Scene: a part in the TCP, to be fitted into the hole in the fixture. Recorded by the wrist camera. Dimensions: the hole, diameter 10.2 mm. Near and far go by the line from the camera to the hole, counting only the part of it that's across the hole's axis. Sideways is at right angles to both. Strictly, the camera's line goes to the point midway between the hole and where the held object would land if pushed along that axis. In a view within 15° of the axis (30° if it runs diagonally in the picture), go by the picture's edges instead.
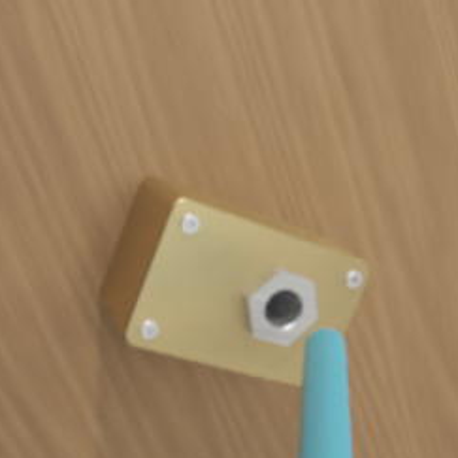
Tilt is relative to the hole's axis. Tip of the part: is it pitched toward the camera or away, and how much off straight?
Away, 20°
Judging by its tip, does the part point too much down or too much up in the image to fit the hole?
up
